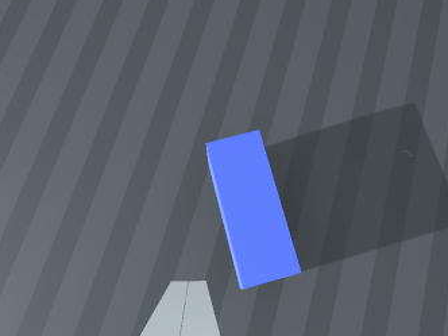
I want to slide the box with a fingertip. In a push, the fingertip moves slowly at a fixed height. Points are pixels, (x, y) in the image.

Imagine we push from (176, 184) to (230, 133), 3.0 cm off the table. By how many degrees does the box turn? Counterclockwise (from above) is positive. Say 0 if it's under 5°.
-26
